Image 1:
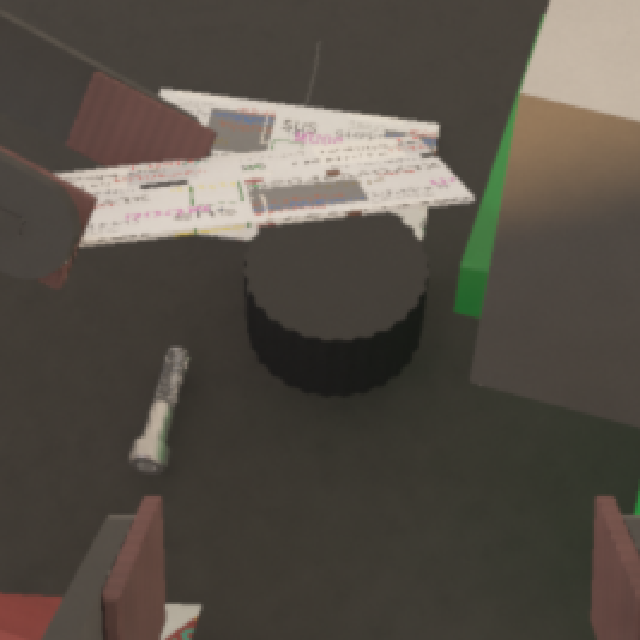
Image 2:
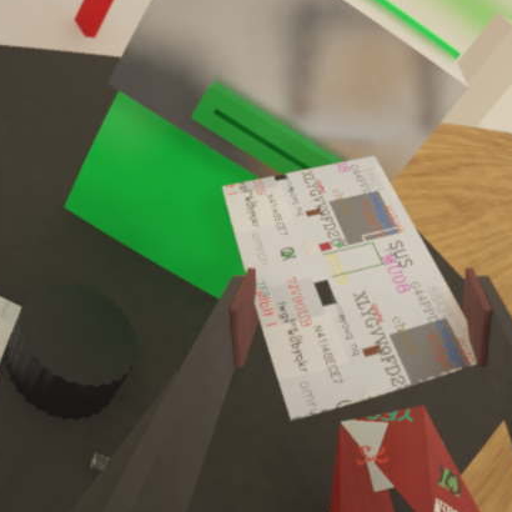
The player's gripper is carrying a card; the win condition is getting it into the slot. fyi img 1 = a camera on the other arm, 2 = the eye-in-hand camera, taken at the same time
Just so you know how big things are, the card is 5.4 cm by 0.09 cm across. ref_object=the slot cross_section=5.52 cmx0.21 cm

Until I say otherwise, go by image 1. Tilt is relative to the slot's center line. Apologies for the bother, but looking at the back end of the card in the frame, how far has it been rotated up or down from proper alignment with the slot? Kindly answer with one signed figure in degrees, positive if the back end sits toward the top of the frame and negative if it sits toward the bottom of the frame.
-19.7°

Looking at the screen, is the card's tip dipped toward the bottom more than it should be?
No

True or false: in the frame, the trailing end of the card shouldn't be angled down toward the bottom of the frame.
True

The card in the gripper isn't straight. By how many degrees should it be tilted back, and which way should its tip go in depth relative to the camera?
17.4°, tip toward the camera

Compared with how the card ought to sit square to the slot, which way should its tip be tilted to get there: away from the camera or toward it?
Toward it

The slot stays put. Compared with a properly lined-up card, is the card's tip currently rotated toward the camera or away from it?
The tip is rotated 17.4° away from the camera.

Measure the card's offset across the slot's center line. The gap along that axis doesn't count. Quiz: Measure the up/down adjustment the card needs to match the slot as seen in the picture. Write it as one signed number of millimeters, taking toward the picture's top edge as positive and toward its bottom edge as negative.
+4.4 mm

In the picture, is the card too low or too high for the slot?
It's too low in the picture.

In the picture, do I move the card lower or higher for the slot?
Move it higher in the picture.

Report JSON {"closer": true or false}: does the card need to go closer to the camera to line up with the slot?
{"closer": false}

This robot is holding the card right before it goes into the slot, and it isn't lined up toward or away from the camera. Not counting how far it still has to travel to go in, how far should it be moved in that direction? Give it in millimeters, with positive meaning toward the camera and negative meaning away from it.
-6.9 mm

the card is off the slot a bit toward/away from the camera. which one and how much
toward, 6.9 mm
